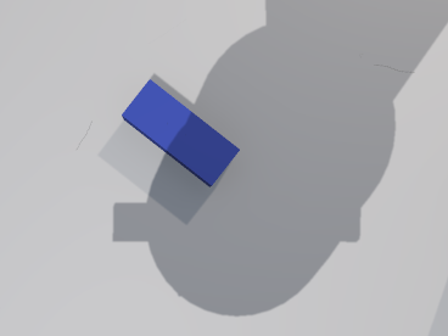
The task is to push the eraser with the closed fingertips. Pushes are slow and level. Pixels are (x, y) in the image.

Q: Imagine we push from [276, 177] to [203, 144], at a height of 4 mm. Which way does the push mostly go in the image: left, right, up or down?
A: left

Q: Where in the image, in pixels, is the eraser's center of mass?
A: [180, 134]

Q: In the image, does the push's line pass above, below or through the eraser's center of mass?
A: Through it

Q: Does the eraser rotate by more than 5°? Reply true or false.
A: false
